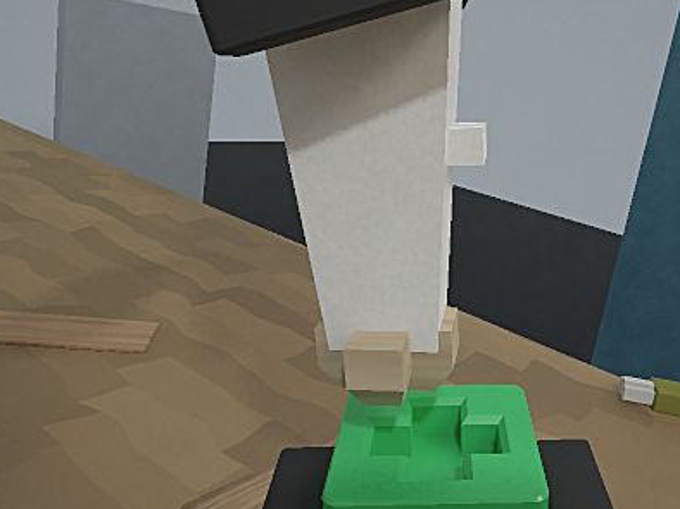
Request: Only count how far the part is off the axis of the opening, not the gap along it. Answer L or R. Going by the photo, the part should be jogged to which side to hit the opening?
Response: R
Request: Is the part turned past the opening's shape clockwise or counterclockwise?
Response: clockwise
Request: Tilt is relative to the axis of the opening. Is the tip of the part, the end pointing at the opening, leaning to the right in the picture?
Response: Yes
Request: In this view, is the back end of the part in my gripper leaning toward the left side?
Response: Yes
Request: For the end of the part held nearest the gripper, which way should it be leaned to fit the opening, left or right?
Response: right
